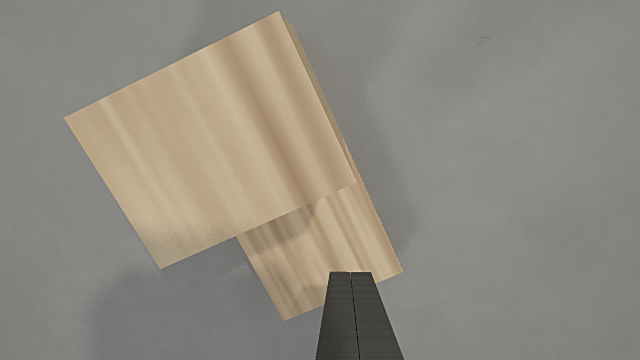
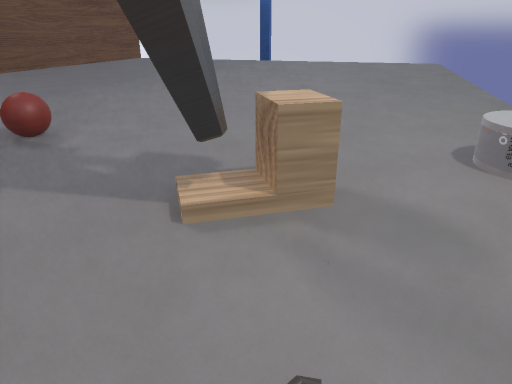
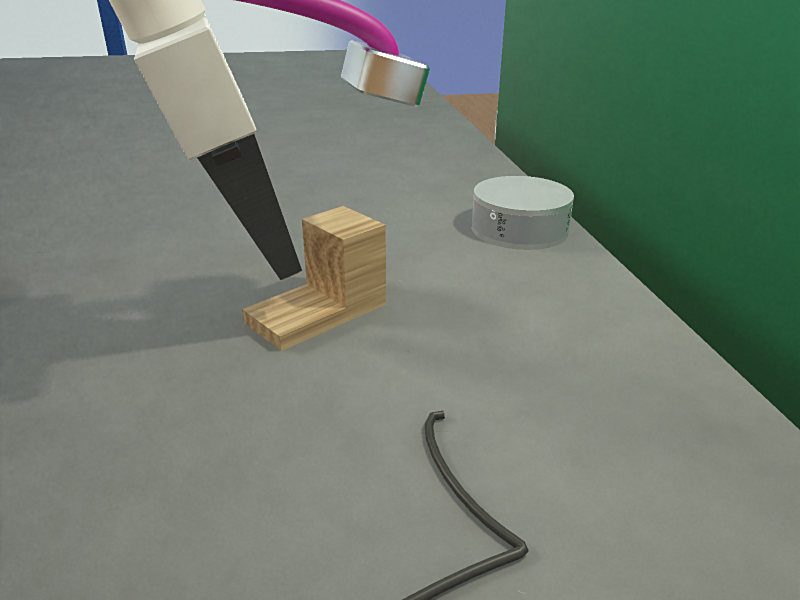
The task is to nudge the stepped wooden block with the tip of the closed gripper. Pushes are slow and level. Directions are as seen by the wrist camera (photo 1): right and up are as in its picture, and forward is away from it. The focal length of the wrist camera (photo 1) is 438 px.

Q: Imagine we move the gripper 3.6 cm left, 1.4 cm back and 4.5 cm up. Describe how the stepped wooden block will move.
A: It slides along with almost no turn.

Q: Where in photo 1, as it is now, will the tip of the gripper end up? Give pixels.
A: (196, 108)

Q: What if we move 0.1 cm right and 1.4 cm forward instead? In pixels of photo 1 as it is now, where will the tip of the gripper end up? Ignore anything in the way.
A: (348, 275)
